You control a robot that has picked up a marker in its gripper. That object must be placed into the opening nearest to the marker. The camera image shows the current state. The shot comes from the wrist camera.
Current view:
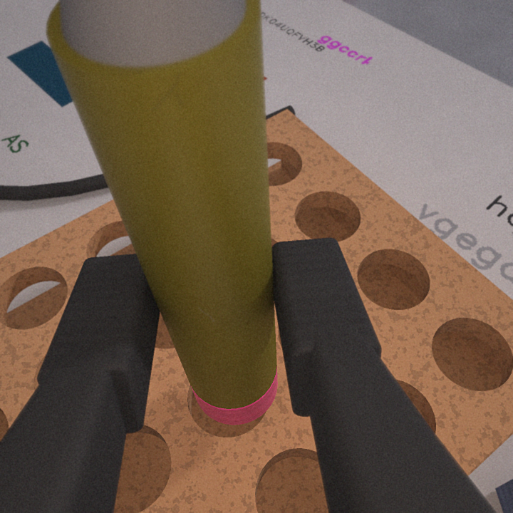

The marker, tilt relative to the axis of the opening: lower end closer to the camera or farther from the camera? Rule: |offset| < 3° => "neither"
neither
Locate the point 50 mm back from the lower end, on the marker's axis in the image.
x=208, y=258
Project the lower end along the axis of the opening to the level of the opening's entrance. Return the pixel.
x=237, y=394
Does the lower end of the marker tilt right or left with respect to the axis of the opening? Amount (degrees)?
right, 1°
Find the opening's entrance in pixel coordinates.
x=228, y=395
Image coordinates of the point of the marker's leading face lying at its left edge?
x=199, y=392
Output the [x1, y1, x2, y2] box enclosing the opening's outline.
[187, 357, 269, 437]
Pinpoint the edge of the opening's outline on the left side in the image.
x=187, y=403
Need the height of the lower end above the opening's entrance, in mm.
6.7 mm
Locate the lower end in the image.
x=236, y=384
